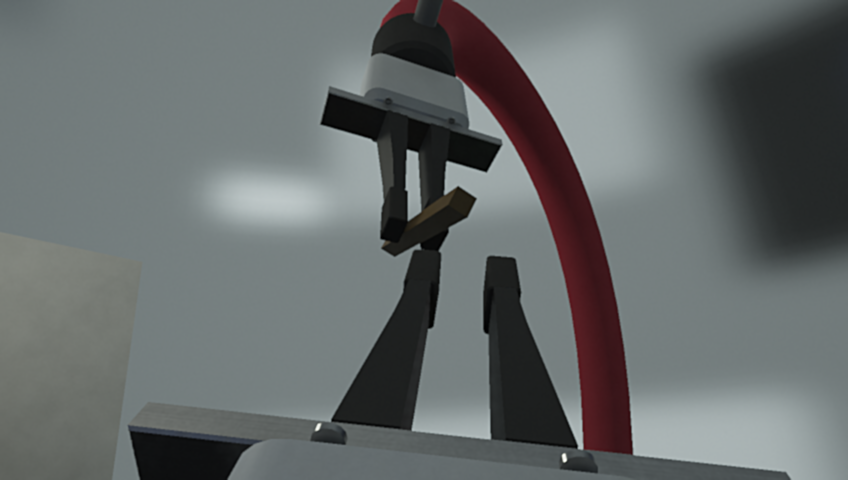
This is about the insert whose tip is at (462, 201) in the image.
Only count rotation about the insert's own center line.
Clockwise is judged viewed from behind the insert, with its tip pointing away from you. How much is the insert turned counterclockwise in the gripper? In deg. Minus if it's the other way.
18

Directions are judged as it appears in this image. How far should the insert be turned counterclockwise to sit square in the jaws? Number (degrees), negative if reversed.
18

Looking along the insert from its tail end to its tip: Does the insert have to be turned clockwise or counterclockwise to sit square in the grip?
Clockwise
